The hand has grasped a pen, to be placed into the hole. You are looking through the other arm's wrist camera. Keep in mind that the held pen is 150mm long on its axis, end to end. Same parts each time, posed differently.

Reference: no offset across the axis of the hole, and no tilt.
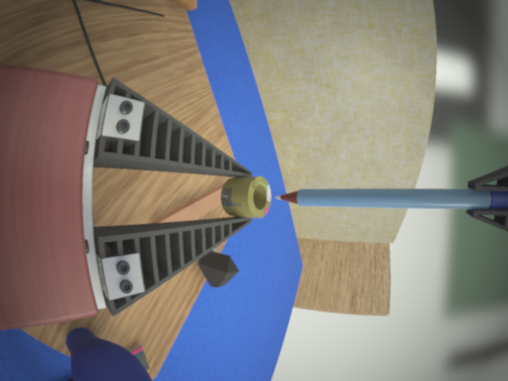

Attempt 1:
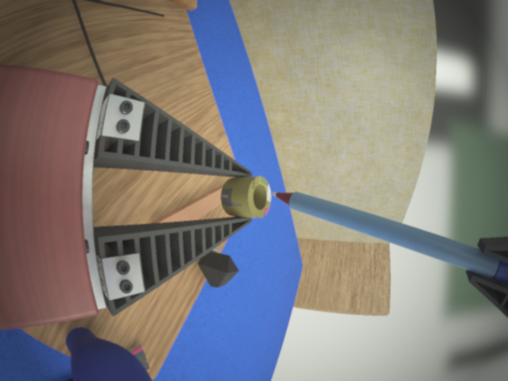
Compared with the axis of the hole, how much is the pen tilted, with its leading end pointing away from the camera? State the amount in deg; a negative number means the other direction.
8
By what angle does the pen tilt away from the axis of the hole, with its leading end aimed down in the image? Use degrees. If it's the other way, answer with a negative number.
-14
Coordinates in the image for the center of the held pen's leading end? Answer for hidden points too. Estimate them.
(271, 193)
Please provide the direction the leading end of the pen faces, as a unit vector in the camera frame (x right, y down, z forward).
[-0.72, -0.25, 0.65]
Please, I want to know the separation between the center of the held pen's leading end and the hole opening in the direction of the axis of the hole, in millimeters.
12 mm

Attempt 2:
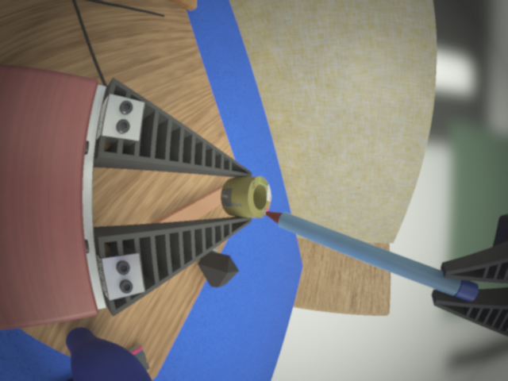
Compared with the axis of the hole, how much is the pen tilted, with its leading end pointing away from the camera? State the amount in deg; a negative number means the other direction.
2
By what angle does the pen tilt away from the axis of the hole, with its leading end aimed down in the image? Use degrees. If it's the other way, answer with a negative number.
-16
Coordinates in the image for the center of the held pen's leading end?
(261, 211)
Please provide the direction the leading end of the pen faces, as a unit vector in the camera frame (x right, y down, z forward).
[-0.77, -0.28, 0.57]
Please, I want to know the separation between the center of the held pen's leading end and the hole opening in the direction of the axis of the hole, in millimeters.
0 mm

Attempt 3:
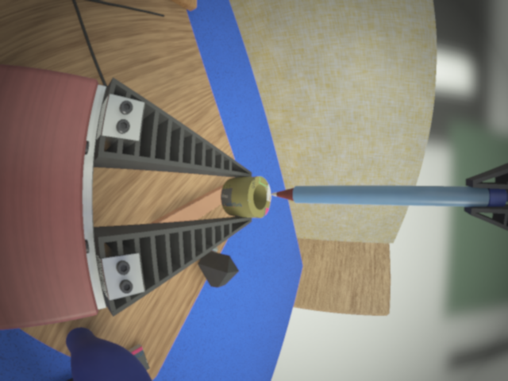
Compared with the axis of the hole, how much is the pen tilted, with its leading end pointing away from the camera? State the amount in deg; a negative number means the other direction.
0
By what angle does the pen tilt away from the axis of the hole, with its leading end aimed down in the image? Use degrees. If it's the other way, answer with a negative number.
0
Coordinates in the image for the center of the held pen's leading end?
(271, 194)
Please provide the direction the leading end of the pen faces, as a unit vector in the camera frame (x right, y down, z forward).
[-0.83, -0.01, 0.55]
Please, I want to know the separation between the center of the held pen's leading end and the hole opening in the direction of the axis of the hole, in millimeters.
10 mm

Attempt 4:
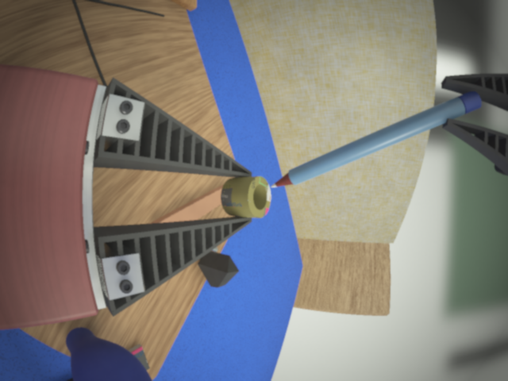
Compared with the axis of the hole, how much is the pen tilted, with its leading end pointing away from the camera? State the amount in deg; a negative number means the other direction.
2
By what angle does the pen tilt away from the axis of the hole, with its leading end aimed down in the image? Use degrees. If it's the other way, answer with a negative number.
19
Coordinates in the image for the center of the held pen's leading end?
(271, 186)
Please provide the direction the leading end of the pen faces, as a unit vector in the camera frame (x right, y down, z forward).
[-0.76, 0.32, 0.56]
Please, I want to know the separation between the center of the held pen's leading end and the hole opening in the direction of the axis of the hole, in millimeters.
6 mm

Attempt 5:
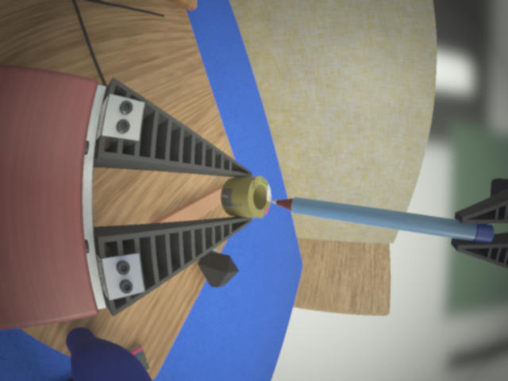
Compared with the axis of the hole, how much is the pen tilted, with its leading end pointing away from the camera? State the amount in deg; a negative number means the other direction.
-1
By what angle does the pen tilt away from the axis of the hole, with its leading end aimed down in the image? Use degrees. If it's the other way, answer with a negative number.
-7
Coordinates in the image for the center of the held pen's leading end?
(271, 201)
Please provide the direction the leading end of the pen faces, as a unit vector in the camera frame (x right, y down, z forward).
[-0.83, -0.12, 0.54]
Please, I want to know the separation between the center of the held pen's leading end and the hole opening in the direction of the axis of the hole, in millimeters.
6 mm

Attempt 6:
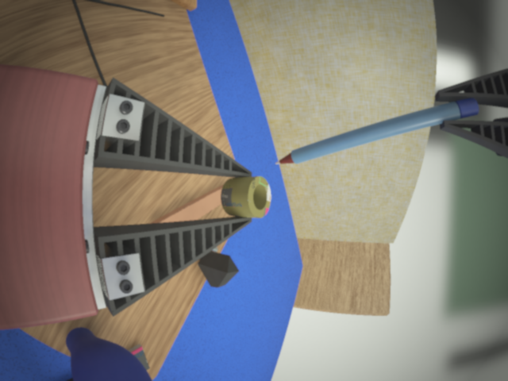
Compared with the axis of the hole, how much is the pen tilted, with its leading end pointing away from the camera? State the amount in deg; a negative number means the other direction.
6
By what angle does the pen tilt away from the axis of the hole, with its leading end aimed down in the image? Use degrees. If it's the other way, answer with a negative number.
11
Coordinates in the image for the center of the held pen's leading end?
(275, 163)
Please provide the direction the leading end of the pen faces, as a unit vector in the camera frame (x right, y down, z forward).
[-0.74, 0.18, 0.64]
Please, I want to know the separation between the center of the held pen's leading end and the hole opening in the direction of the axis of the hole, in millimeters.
1 mm

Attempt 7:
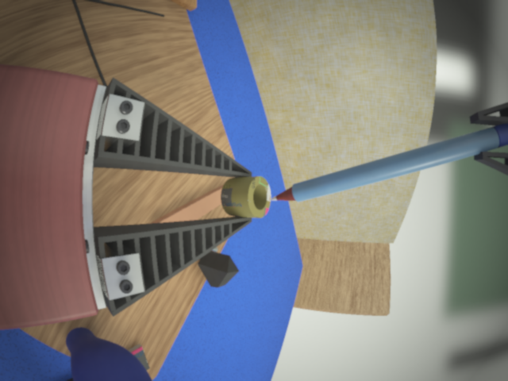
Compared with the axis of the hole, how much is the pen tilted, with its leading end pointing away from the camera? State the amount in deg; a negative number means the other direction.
3
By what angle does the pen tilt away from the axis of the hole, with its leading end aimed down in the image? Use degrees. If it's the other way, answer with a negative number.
13
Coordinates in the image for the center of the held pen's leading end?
(271, 199)
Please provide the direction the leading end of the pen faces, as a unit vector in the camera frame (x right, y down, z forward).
[-0.78, 0.22, 0.58]
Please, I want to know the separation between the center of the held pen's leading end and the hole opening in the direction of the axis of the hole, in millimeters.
14 mm
